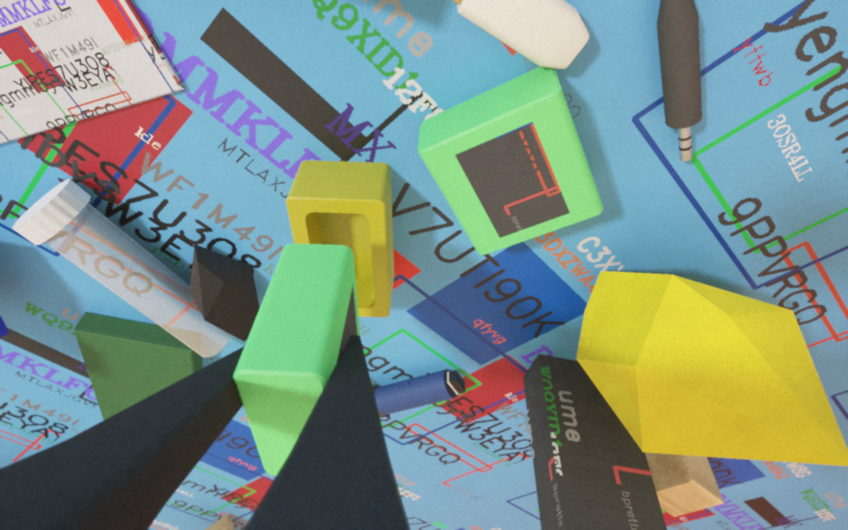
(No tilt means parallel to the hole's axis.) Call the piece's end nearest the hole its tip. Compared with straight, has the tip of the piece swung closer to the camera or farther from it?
farther
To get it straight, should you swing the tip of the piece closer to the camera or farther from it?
closer
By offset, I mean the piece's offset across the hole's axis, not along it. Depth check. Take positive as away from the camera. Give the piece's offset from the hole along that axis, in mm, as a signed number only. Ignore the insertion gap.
-6
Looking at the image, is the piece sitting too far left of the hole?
Yes
